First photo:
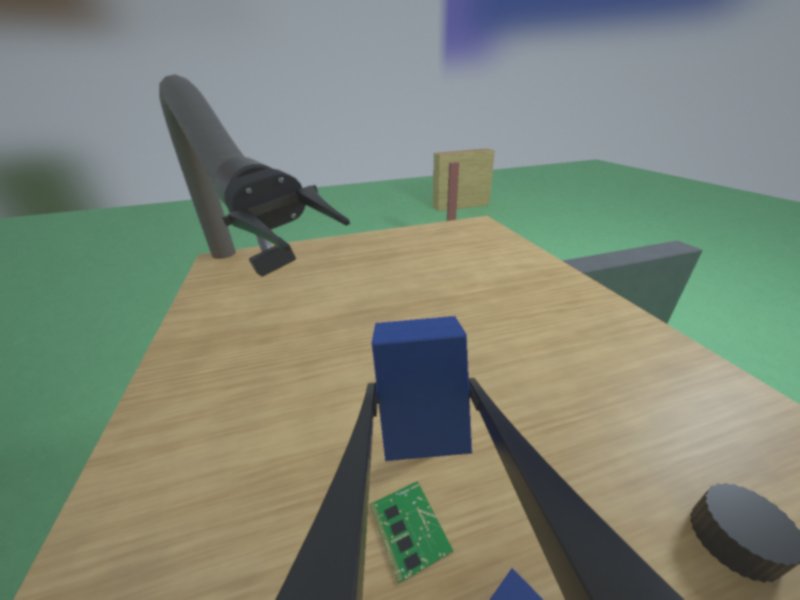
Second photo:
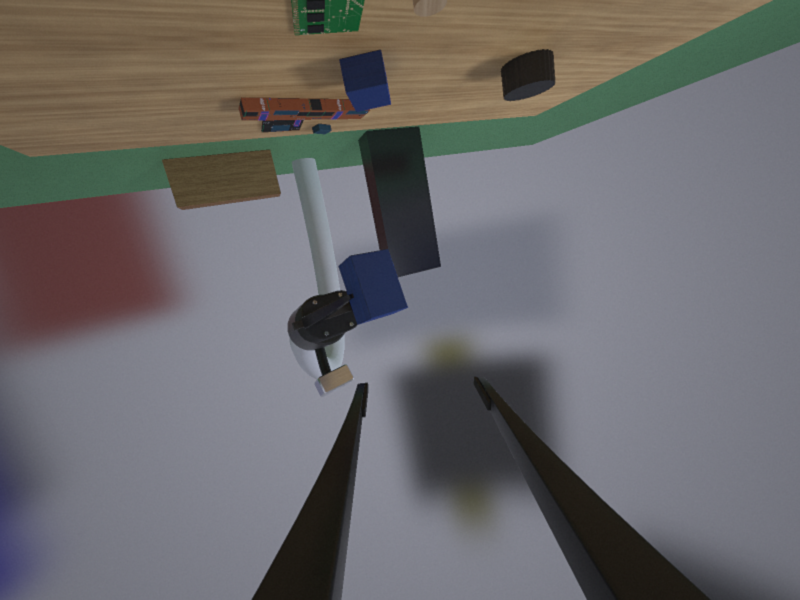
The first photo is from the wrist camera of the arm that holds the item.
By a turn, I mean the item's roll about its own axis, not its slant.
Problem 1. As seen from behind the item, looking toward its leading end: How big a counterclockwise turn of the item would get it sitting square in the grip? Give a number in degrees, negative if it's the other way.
-3
